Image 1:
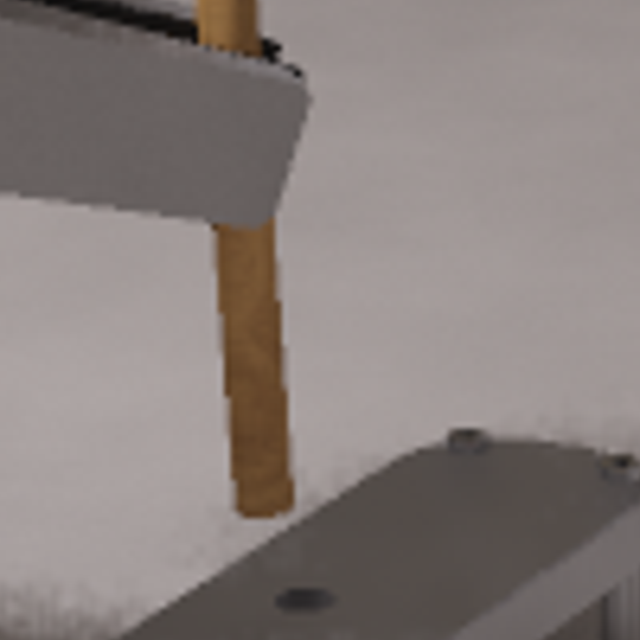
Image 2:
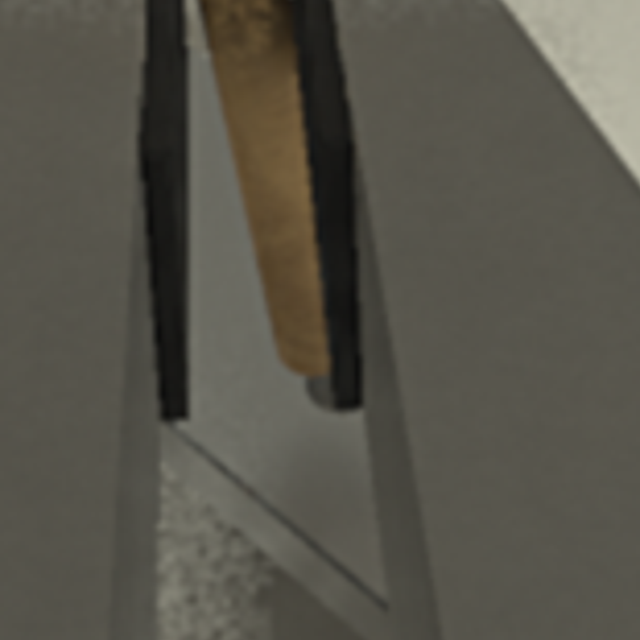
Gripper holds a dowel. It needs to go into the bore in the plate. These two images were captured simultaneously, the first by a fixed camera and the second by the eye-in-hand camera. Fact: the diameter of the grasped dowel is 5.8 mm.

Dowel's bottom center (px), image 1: [264, 508]
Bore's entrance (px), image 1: [305, 600]
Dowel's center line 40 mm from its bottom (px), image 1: [233, 100]
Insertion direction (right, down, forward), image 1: [0.01, 0.94, 0.33]
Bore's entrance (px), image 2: [343, 380]
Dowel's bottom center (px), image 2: [314, 342]
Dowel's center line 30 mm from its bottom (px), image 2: [256, 62]
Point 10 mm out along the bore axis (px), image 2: [337, 298]
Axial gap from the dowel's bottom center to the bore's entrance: 9.2 mm
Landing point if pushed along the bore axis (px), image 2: [320, 417]
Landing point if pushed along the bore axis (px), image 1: [268, 597]

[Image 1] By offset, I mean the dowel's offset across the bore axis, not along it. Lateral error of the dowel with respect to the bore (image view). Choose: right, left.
Left

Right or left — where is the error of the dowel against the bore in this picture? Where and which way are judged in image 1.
Left

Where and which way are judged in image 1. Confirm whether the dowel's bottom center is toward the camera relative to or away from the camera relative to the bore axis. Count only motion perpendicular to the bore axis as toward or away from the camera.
Away

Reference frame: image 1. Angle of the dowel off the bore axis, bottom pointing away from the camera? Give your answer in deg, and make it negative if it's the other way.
-4

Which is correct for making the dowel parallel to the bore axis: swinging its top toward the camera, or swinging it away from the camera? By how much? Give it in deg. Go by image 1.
Toward, 4 degrees

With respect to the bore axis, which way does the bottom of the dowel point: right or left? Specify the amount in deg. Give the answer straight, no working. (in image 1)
Right, 2 degrees
